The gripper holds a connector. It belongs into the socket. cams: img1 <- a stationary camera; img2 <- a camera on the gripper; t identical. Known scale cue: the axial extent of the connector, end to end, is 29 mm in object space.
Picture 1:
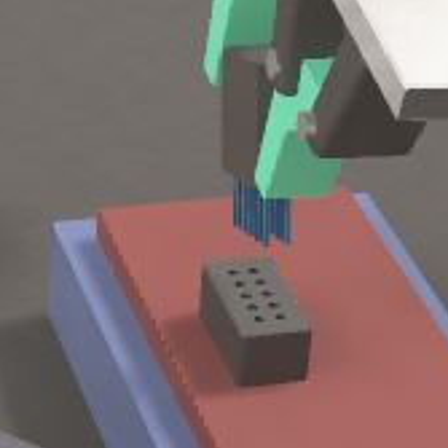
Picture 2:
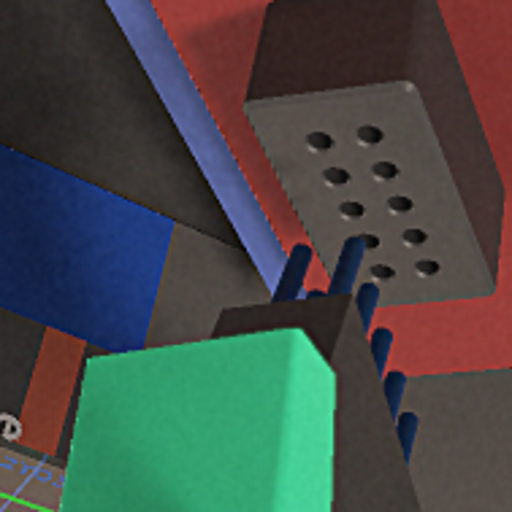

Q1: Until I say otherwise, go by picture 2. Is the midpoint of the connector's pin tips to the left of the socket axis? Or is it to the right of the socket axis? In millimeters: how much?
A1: 0.1 mm right
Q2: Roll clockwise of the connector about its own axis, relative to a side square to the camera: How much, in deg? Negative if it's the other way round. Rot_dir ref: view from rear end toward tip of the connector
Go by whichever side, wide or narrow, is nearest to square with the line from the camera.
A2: -29
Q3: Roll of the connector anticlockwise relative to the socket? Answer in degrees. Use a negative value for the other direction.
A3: 0
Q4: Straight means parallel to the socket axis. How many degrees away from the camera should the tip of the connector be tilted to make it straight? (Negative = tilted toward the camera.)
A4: -18°
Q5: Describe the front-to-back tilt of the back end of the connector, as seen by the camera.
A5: Leaning toward the camera
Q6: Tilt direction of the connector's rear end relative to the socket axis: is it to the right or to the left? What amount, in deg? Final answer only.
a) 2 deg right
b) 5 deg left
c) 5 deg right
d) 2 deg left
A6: b
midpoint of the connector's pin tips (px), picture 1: (262, 235)
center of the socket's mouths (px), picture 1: (256, 293)
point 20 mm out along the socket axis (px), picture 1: (265, 186)
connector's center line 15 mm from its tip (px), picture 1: (262, 142)
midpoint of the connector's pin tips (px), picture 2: (357, 338)
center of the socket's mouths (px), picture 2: (375, 208)
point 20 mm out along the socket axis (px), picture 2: (338, 450)
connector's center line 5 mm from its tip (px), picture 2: (342, 383)
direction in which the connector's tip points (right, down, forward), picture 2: [0.13, -0.57, 0.81]
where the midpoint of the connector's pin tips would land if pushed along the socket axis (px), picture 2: (377, 210)
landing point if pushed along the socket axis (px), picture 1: (257, 294)
